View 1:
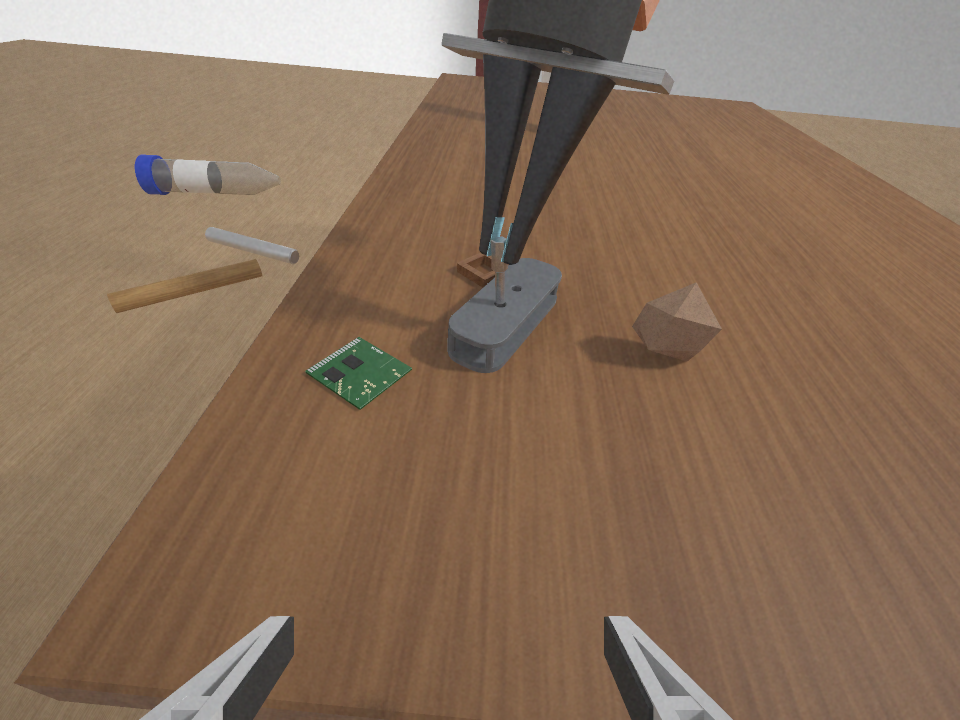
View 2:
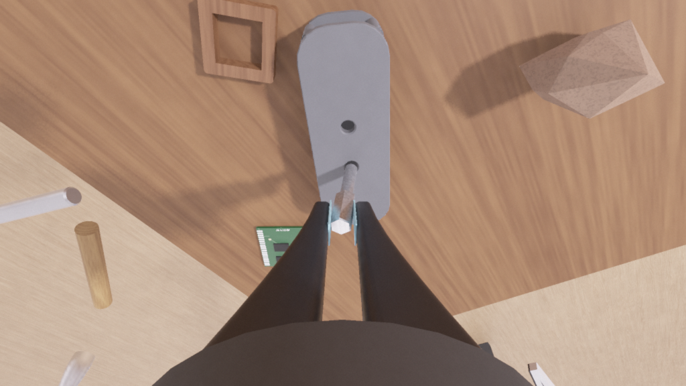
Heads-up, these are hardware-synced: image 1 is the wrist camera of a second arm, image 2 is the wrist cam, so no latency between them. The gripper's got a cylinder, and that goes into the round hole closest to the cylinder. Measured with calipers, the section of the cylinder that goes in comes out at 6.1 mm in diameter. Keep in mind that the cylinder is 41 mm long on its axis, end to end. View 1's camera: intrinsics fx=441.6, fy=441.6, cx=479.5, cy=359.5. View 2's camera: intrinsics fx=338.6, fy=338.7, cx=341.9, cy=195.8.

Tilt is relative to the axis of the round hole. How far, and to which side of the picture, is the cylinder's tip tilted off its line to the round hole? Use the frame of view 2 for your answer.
8° to the right

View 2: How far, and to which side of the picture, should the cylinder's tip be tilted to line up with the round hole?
8° to the left
